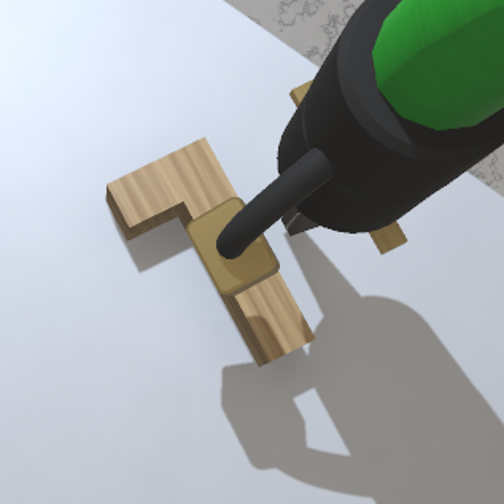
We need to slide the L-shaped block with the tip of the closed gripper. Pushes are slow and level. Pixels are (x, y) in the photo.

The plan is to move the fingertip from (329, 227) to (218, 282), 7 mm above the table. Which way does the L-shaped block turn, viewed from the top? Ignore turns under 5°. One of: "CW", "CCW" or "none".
CW
